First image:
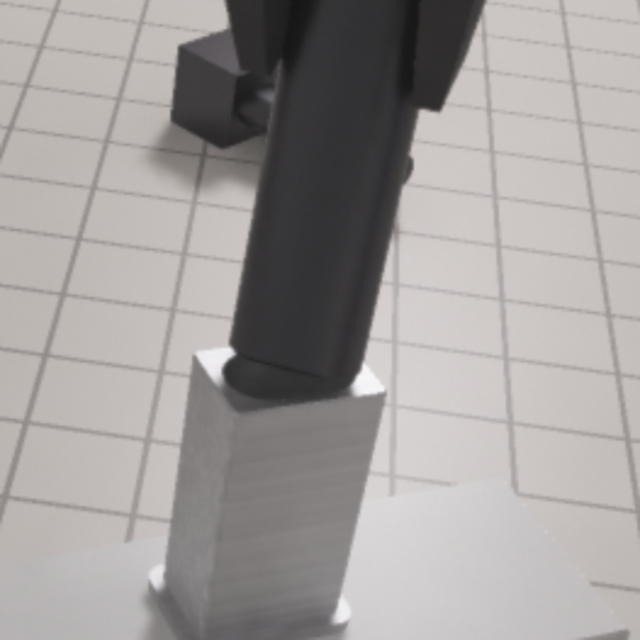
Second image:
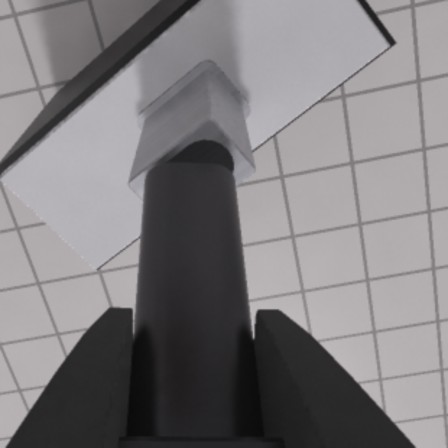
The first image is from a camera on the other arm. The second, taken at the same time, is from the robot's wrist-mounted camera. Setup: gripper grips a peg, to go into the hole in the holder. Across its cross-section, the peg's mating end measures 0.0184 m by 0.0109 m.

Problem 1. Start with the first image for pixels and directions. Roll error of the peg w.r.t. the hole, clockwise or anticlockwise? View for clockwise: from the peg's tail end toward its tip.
clockwise

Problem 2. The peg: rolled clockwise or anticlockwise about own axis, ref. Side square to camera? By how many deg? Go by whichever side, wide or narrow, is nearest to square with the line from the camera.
11.7° clockwise

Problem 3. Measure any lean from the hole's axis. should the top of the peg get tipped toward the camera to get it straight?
yes

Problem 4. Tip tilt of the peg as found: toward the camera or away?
As found, the tip is tilted 16.1° toward the camera.
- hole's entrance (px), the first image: (290, 371)
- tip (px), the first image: (294, 360)
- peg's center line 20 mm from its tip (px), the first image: (324, 211)
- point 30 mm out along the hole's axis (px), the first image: (327, 166)
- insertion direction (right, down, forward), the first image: [-0.09, 0.72, 0.68]
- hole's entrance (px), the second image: (191, 177)
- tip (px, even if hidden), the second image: (190, 182)
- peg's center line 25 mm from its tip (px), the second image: (192, 279)
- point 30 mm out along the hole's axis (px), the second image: (188, 256)
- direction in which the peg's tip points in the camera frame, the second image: [-0.01, -0.62, 0.78]
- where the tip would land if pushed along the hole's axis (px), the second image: (190, 178)
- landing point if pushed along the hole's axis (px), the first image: (292, 371)

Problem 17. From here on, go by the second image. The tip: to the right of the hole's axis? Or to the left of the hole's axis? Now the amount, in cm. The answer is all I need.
0.0 cm

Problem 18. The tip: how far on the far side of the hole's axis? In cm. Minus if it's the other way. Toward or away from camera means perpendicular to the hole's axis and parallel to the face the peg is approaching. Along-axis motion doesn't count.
0.0
